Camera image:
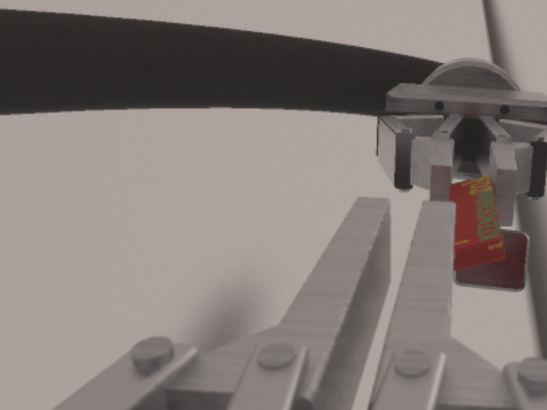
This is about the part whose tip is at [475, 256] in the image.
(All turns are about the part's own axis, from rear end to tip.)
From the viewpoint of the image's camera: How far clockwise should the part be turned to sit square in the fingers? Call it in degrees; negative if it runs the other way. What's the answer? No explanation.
17

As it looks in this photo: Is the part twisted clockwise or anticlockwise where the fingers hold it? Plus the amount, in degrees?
17° anticlockwise

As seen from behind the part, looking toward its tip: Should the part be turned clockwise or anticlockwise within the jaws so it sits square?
anticlockwise
